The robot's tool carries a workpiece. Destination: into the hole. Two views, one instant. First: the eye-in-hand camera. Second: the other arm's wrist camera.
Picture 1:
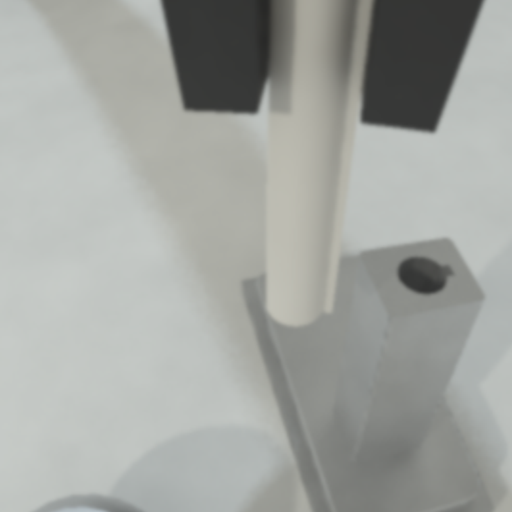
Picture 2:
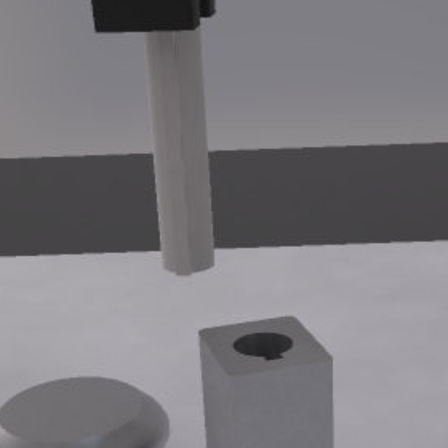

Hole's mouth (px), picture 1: [422, 274]
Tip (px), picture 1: [294, 303]
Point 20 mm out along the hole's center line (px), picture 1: [443, 197]
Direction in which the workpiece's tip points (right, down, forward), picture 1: [-0.05, 0.55, 0.83]
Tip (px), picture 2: [188, 264]
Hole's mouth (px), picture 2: [263, 344]
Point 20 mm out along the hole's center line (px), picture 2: [258, 229]
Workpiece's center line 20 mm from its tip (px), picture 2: [181, 159]
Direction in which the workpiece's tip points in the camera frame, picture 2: [0.03, 0.91, 0.41]
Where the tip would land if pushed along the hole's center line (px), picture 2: [190, 294]
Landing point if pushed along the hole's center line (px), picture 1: [293, 325]
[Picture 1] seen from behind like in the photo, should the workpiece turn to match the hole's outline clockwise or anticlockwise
anticlockwise
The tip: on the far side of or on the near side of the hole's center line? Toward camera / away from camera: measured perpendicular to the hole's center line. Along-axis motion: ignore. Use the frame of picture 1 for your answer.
Near side
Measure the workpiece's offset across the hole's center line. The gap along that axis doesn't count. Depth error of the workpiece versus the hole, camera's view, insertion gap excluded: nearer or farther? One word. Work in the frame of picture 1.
nearer
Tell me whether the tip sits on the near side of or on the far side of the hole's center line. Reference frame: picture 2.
Far side
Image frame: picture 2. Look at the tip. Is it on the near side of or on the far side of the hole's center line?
Far side
